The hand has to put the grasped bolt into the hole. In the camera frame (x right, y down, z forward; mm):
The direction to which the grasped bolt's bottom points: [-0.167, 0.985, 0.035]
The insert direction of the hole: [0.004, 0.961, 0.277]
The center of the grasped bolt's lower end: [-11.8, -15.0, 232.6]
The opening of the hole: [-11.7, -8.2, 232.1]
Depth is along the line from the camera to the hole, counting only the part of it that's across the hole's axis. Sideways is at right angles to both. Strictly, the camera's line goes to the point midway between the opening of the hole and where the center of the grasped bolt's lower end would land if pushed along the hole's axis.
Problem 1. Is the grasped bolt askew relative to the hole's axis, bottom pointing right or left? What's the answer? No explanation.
left
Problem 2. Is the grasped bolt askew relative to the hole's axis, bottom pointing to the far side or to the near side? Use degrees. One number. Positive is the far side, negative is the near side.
-14
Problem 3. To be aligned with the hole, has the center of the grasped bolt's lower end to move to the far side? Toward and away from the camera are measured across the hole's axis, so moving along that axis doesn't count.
no
